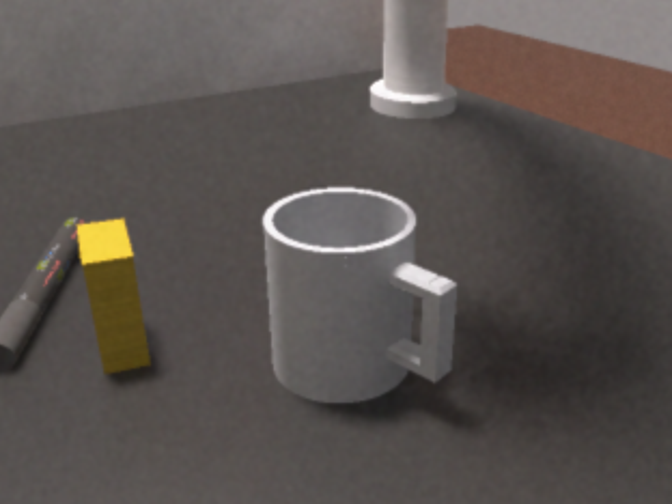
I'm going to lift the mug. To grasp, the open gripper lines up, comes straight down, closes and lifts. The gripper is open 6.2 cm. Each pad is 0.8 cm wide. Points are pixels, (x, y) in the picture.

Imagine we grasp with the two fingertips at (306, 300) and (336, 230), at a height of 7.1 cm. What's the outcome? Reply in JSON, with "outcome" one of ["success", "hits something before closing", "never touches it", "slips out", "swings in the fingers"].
{"outcome": "success"}
